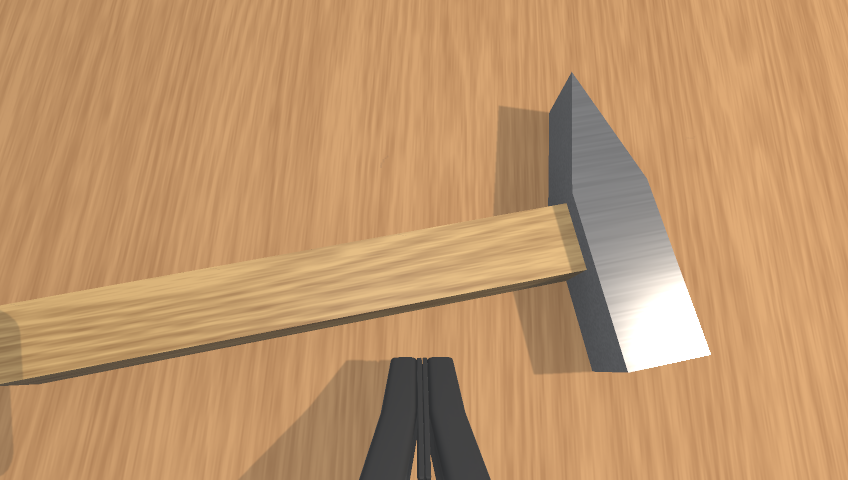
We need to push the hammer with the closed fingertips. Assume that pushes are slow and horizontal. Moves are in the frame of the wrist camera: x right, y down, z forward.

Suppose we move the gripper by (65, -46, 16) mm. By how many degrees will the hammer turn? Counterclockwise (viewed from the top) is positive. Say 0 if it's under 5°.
0

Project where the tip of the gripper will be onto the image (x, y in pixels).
(621, 218)

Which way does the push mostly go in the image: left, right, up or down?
right

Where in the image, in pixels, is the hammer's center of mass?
(575, 249)

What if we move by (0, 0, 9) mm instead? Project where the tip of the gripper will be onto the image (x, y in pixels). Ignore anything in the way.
(421, 365)

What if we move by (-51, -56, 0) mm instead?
(247, 183)

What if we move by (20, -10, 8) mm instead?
(487, 335)

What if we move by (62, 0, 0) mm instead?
(634, 374)

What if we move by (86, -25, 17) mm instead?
(683, 283)
